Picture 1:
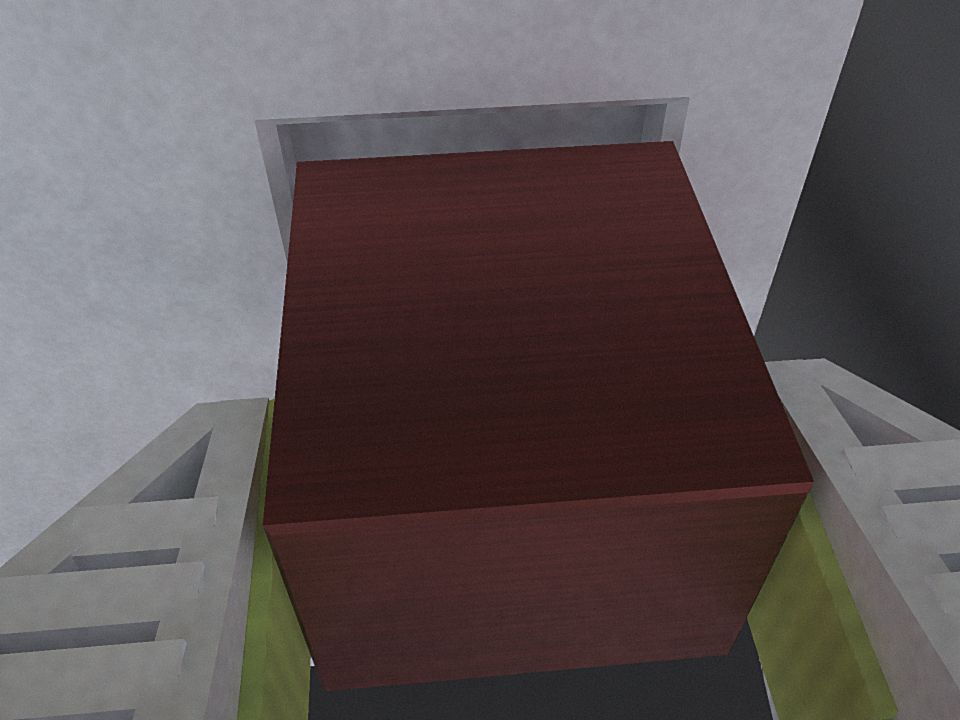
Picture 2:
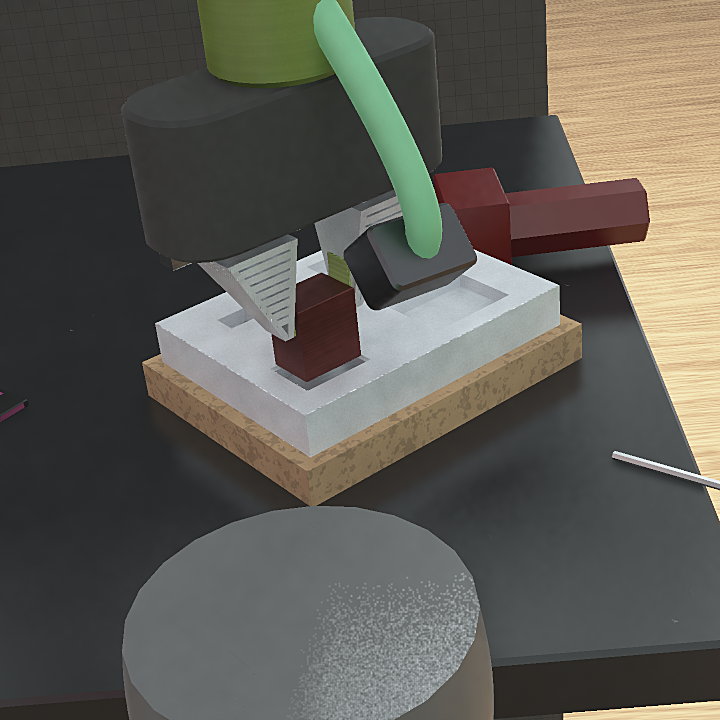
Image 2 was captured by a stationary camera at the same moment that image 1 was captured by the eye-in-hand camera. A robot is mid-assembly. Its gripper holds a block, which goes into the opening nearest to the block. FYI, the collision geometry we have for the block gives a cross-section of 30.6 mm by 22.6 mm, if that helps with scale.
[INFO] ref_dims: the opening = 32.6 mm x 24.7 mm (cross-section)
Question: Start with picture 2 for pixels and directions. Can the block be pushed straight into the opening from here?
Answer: Yes. It's lined up and straight, so slide it straight in.
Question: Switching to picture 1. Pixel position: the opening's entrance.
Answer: (477, 239)
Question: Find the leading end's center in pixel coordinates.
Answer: (487, 254)
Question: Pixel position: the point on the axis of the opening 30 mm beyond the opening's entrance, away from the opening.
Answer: (513, 518)
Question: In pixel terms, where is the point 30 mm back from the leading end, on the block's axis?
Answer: (527, 544)
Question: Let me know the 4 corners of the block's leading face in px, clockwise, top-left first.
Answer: (303, 162), (666, 142), (633, 326), (338, 347)
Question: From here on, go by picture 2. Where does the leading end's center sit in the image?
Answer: (318, 360)
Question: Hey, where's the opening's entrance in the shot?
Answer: (320, 364)
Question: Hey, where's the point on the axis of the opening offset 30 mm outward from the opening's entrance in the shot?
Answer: (312, 304)
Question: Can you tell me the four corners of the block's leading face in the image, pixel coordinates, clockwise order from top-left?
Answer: (277, 365), (329, 339), (360, 356), (306, 382)
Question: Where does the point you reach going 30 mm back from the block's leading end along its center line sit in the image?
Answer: (311, 300)
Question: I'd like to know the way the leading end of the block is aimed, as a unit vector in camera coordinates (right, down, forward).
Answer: [0.09, 0.86, 0.51]
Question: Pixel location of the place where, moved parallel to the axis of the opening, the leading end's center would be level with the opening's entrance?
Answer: (319, 364)
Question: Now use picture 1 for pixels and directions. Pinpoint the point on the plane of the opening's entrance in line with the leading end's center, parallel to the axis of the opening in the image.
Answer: (484, 238)
